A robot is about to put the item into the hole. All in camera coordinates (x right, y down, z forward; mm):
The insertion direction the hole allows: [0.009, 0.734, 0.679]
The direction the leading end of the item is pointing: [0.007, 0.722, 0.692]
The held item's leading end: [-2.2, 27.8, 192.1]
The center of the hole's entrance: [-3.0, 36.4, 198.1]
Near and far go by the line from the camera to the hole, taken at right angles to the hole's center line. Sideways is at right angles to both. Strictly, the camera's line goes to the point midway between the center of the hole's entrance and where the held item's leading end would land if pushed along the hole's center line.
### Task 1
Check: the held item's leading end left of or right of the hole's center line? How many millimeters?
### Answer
right, 1.0 mm
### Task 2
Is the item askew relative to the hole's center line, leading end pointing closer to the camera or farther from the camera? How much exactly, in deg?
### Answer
farther, 1 degree
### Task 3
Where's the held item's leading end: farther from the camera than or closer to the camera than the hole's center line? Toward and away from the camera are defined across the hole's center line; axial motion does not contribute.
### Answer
farther
